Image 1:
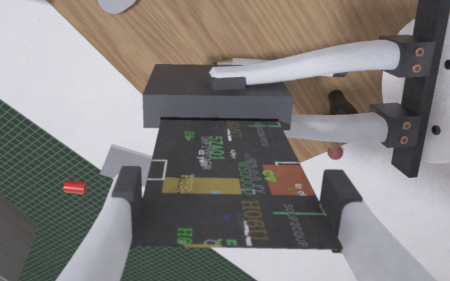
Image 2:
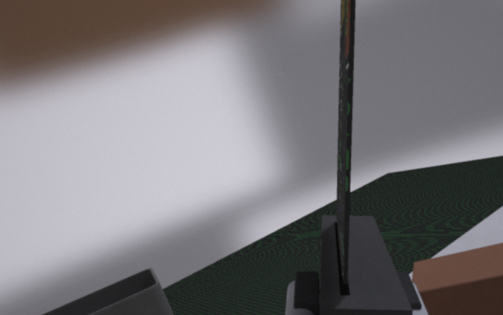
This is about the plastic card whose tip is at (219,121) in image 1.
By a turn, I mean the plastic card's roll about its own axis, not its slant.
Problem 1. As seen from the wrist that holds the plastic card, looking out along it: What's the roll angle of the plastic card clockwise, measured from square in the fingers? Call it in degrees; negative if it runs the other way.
0
